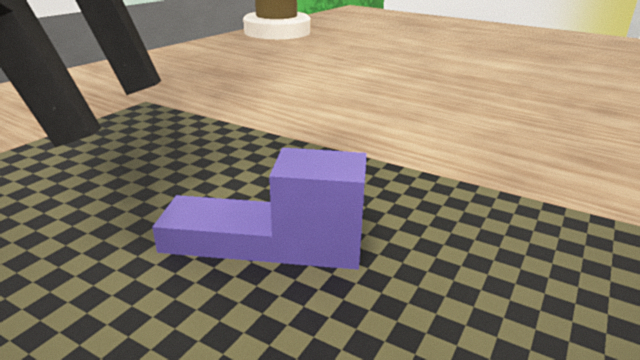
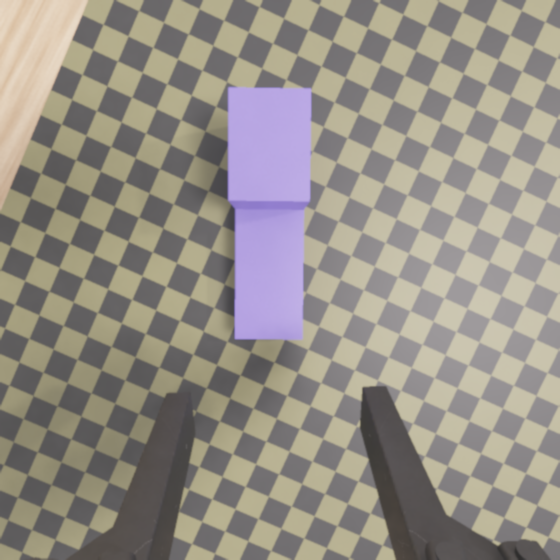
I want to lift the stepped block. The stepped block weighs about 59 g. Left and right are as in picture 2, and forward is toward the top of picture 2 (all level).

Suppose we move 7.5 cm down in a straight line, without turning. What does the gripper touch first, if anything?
The table
